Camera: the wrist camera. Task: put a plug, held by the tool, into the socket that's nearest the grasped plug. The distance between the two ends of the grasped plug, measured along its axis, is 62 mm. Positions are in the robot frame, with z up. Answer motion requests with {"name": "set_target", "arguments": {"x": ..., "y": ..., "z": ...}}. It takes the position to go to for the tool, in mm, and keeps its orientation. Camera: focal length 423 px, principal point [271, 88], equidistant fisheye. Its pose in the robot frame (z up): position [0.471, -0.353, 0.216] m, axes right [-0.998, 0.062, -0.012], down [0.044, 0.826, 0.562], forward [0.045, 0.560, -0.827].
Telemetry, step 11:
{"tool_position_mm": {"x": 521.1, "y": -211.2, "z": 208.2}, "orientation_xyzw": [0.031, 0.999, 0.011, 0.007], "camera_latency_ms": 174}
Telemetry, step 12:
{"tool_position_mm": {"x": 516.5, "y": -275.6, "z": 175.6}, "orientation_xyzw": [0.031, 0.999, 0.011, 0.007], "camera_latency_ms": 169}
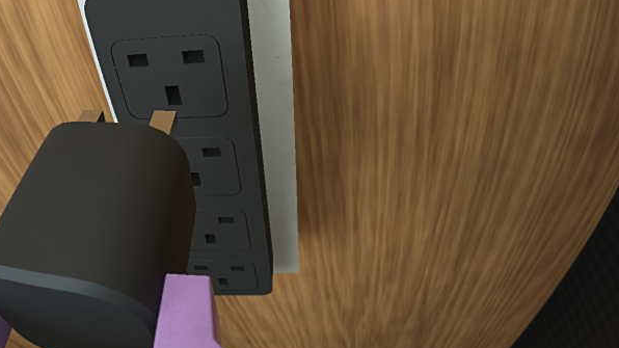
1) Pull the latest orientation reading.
[0.031, 0.999, 0.011, 0.007]

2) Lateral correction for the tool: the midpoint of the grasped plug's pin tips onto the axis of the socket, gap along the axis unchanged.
{"name": "set_target", "arguments": {"x": 516.4, "y": -268.8, "z": 175.6}}

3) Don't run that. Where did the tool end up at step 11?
{"x": 521.1, "y": -211.2, "z": 208.2}

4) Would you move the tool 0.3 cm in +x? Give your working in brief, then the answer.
Now at {"x": 516.5, "y": -275.6, "z": 175.6}
Move by {"x": 3.0, "y": 0.0, "z": 0.0}
x: 516.5 + 3.0 = 519.5
y: -275.6 + 0.0 = -275.6
z: 175.6 + 0.0 = 175.6
Answer: {"name": "set_target", "arguments": {"x": 519.5, "y": -275.6, "z": 175.6}}
